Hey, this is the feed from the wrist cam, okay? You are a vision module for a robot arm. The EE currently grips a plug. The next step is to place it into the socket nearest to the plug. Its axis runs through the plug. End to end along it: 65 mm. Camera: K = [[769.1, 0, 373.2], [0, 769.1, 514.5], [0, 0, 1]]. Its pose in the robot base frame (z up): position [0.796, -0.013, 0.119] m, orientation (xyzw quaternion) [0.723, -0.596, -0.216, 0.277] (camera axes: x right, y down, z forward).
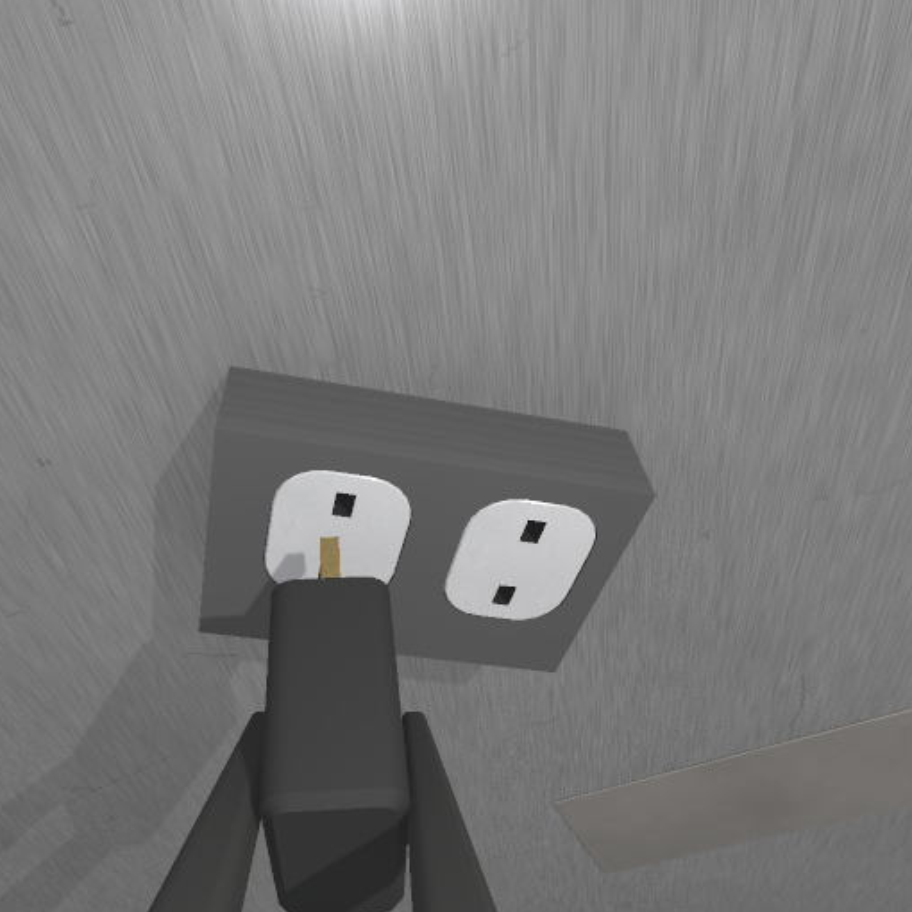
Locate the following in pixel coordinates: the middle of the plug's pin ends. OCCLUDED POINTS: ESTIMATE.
(331, 580)
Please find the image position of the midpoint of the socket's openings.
(335, 540)
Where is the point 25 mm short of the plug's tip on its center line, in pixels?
(334, 669)
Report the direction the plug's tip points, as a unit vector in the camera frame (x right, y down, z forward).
[-0.06, -0.67, 0.74]
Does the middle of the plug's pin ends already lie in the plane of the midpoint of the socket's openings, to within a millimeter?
No
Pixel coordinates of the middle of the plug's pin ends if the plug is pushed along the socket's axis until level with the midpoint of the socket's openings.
(332, 552)
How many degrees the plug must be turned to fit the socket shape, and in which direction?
11.4° clockwise
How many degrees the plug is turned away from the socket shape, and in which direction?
11.4° counterclockwise
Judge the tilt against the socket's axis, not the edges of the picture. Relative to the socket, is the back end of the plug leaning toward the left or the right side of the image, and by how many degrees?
Toward the right side, 2.4 degrees
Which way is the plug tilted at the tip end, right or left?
Left
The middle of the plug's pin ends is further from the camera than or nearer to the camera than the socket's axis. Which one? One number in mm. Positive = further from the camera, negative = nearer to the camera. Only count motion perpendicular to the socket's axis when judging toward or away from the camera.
4
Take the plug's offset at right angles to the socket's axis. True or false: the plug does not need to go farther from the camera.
True
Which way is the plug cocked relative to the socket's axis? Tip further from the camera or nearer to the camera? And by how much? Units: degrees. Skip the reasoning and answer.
0.8° nearer
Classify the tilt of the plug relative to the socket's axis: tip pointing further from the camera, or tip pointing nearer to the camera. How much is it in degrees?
0.8° nearer
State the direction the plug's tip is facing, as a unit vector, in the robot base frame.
[0.01, 0.04, -1.00]
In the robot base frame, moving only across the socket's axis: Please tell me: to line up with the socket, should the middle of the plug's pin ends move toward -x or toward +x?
+x
